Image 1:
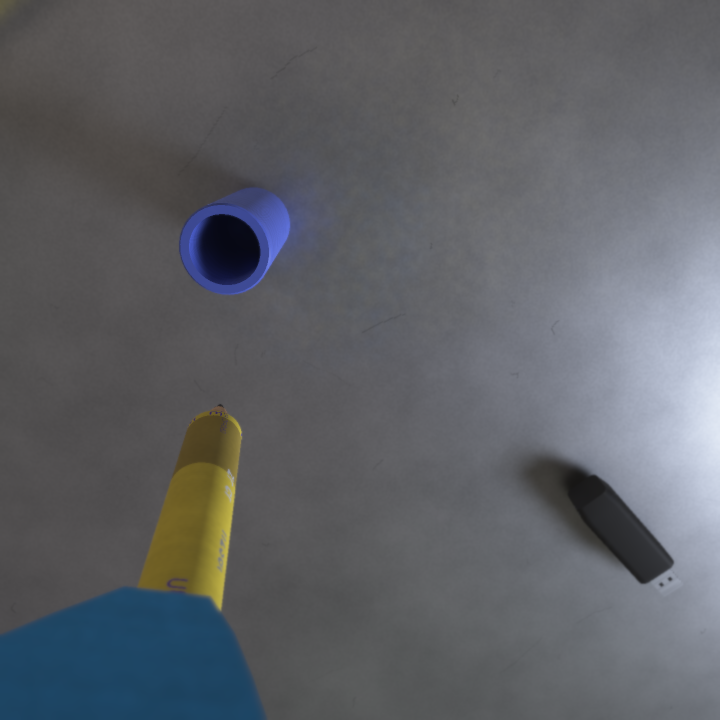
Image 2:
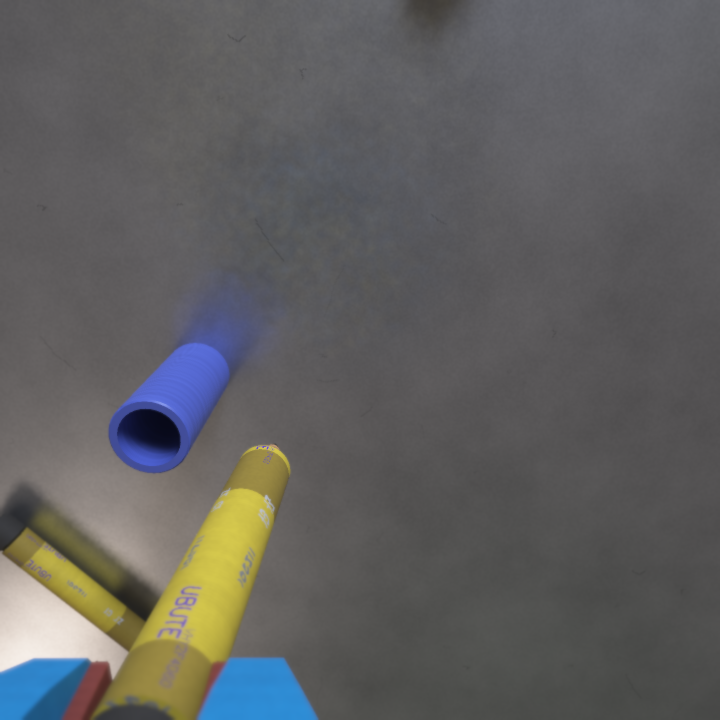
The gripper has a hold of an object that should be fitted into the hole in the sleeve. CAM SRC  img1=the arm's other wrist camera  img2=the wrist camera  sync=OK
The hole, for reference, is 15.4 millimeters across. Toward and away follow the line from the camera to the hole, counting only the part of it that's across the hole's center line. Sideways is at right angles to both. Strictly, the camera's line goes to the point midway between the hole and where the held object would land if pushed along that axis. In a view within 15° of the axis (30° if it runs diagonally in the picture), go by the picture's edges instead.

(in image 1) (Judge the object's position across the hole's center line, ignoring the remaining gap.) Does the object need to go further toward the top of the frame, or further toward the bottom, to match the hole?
Further toward the top
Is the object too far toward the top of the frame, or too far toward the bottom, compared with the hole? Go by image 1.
Too far toward the bottom
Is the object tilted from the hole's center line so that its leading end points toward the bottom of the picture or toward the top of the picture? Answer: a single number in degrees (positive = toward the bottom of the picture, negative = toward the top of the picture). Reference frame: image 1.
0
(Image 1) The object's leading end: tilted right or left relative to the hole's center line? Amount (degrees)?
left, 6 deg
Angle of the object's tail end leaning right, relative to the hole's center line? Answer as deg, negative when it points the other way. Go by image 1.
6
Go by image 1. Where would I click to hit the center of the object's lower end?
[220, 406]
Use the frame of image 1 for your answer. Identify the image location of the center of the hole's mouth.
[224, 250]
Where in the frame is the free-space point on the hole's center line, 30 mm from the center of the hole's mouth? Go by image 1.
[190, 280]
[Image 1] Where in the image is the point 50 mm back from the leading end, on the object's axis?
[188, 552]
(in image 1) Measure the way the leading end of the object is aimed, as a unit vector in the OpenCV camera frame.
[-0.13, -0.34, 0.93]
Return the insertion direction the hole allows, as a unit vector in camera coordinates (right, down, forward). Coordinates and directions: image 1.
[-0.02, -0.35, 0.94]
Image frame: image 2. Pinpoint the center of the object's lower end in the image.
[275, 445]
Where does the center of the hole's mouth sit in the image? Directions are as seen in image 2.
[149, 437]
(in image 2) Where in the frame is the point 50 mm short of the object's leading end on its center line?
[218, 571]
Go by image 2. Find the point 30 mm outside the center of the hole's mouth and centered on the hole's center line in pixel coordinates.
[97, 506]
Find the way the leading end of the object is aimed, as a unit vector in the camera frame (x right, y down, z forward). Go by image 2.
[0.02, -0.22, 0.98]
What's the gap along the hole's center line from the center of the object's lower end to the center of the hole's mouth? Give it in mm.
10.4 mm
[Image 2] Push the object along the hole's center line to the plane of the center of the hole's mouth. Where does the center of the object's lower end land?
[280, 425]
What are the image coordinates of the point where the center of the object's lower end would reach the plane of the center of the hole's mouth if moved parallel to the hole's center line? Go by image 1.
[229, 387]
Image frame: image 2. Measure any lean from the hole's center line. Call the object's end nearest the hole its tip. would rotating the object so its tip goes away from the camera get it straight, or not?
no
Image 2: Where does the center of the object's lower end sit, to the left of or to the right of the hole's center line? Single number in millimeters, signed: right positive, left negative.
26.5
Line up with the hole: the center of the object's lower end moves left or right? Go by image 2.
left
